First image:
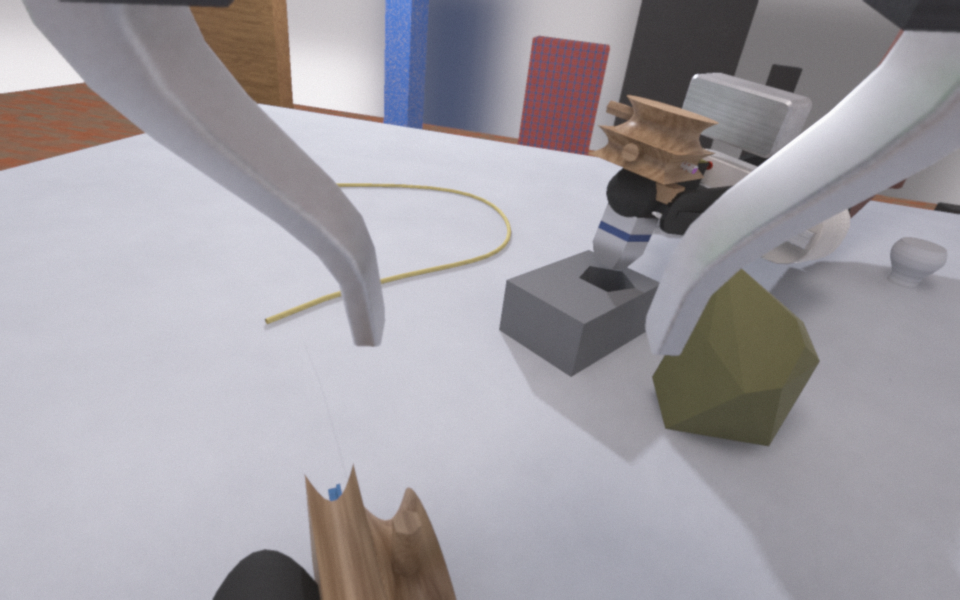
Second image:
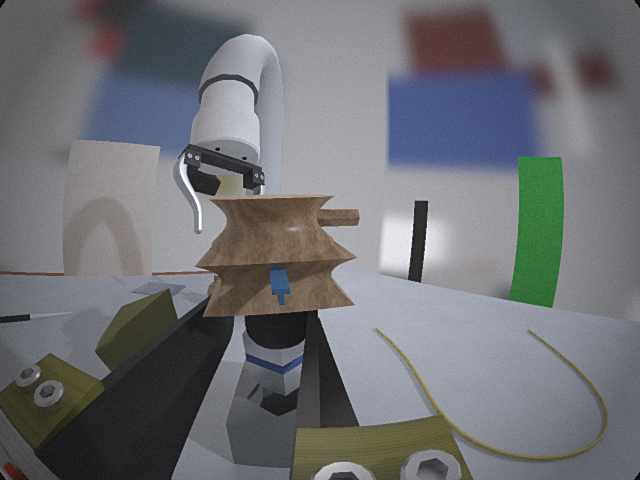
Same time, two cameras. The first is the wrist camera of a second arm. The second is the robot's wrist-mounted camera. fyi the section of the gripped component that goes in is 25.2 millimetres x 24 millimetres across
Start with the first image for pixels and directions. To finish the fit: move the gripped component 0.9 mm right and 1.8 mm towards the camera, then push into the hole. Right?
Not yet. Swing the gripped component's tail end 8° left and 4° towards the camera, pivoting on its leading end. Twist it 7° clockwise, as seen from its tail end. Then make that move, and slide it straight in.
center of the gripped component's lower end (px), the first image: [608, 262]
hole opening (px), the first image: [606, 278]
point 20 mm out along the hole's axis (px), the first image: [616, 241]
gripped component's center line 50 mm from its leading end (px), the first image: [650, 163]
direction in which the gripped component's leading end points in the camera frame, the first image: [-0.26, 0.85, 0.46]
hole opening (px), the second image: [279, 394]
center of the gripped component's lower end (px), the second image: [283, 381]
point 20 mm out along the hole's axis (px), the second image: [279, 357]
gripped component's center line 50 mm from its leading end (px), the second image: [273, 268]
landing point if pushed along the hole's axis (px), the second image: [282, 396]
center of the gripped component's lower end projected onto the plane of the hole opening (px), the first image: [605, 276]
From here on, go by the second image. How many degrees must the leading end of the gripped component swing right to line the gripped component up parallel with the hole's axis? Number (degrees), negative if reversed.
-5
